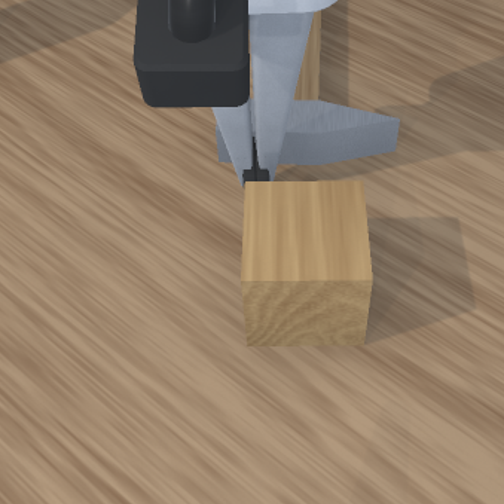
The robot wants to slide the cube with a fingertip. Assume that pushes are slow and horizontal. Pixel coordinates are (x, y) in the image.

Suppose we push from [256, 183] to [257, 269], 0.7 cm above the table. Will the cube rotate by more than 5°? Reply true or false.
true
